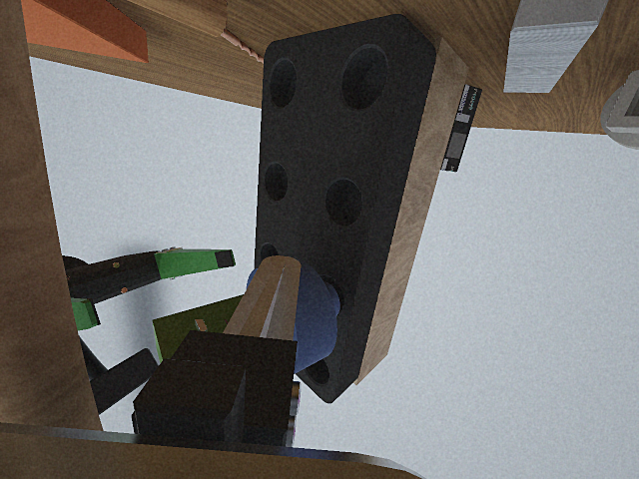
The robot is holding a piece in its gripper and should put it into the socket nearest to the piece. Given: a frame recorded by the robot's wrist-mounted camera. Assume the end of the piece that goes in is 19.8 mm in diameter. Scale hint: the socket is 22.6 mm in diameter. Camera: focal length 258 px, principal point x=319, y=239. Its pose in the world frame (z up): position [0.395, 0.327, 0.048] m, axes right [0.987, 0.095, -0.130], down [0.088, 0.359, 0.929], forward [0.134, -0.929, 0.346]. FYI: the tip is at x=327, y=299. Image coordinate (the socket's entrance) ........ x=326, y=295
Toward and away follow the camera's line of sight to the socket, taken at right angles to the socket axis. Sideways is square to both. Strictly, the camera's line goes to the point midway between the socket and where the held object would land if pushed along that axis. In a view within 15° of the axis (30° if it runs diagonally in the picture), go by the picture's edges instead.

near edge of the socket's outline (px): x=339, y=288
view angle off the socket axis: 47°
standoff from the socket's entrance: 5 mm
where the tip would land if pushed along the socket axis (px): x=334, y=296
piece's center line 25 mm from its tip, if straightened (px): x=292, y=317
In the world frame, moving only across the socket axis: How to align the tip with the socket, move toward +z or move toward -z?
+z
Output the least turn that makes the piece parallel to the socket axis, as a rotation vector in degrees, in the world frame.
[-1, -1, -9]
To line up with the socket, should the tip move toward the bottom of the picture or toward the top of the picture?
up
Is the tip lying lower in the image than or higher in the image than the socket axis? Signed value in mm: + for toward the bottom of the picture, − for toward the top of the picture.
2
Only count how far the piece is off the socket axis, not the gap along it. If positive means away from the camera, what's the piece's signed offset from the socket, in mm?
-5 mm
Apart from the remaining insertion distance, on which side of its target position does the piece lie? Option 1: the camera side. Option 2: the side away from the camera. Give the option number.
1
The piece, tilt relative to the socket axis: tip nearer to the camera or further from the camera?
nearer
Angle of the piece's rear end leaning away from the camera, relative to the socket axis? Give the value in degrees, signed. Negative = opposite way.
7
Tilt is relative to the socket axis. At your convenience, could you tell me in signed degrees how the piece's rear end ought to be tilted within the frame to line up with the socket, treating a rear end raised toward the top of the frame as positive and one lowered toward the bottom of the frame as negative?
-6°
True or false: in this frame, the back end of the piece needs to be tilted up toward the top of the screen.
False
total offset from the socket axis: 6 mm
